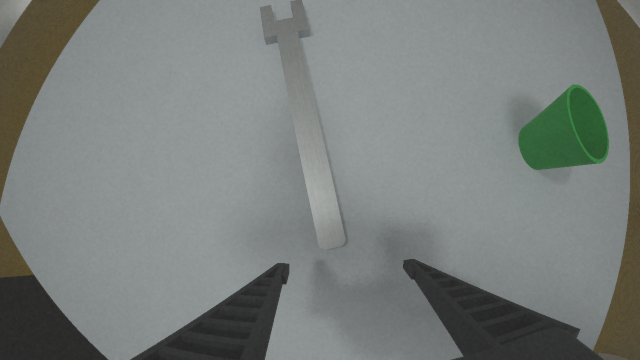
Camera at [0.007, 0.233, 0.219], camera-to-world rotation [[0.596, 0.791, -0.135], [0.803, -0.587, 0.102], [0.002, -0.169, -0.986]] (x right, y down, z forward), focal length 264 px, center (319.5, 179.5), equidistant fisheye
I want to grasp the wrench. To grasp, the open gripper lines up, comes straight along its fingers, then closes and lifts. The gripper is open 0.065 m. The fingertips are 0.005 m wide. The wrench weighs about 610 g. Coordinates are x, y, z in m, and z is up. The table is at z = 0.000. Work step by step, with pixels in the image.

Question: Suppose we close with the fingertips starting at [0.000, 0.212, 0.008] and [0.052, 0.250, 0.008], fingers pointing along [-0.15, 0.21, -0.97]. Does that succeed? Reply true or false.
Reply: Open fingertips: [293, 233] and [370, 256]
Their height above the table: 0.008 m
Way in: clear.
The fingers overlap it by 0.006 m from their tips.
They meet a corner or a slope.
That's too steep for friction to hold.
Answer: false
